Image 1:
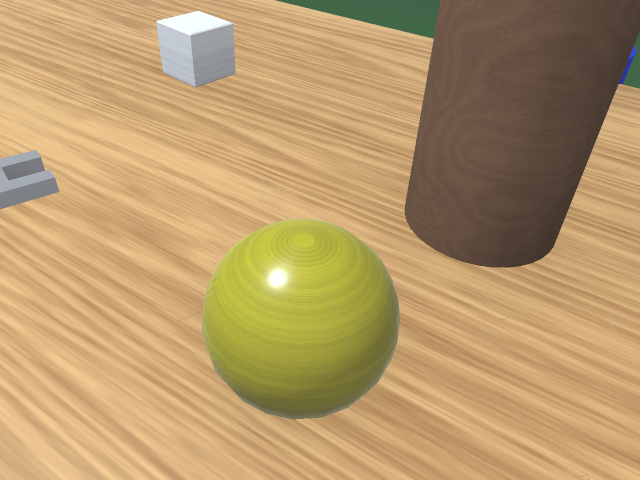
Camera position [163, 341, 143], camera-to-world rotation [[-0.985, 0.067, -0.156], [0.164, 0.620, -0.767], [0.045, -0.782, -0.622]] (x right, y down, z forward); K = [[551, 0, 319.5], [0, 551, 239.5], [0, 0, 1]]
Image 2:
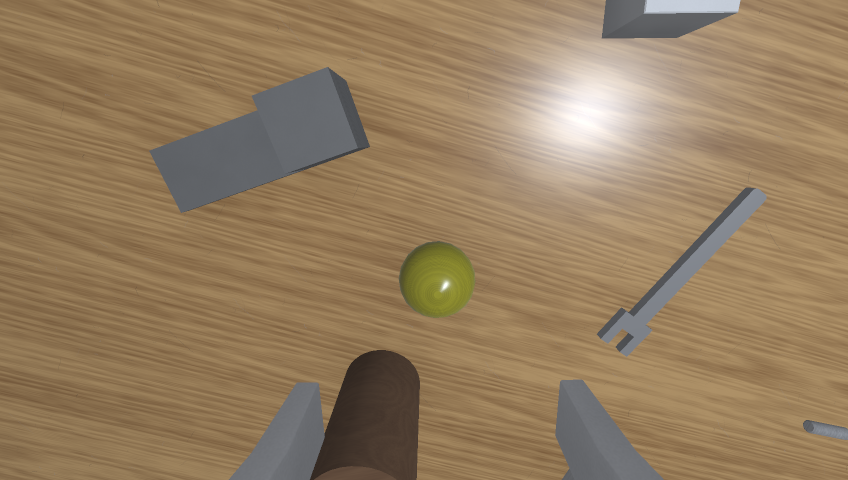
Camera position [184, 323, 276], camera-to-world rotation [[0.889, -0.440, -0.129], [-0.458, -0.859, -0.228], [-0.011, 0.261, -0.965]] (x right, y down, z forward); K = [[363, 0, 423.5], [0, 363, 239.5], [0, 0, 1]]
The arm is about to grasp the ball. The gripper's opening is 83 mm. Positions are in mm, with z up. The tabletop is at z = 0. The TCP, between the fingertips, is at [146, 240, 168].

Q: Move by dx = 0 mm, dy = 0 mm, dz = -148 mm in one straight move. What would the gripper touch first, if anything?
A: Nothing

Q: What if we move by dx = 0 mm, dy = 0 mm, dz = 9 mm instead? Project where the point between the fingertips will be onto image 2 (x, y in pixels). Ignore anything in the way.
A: [439, 429]

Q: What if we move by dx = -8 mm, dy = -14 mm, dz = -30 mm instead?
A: [434, 392]

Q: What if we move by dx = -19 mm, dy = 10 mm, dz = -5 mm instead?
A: [380, 399]

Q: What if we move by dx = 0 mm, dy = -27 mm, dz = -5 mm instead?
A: [470, 453]

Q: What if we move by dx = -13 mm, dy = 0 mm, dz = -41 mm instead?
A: [411, 358]
